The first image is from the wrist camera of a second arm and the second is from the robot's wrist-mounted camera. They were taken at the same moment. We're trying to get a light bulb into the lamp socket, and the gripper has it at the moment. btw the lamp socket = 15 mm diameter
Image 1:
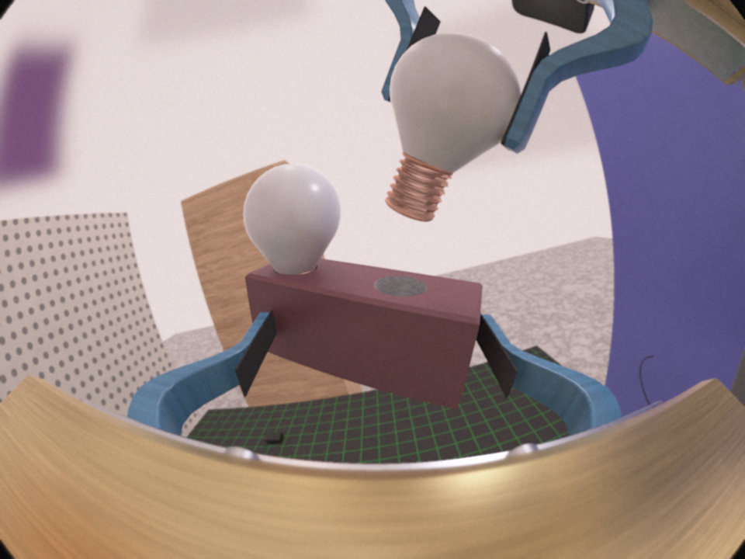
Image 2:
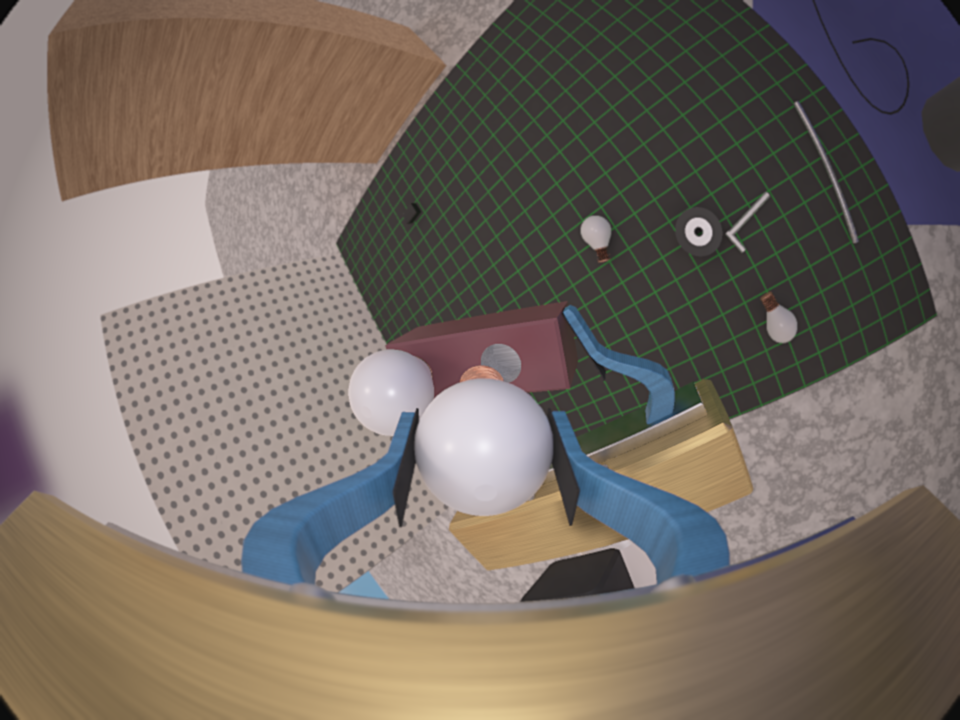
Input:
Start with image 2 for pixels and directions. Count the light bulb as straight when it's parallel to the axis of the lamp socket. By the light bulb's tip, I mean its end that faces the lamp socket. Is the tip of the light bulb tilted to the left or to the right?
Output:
The tip is tilted to the left.
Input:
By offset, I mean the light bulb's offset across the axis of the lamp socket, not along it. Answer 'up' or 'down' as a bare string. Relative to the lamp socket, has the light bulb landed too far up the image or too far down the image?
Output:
up
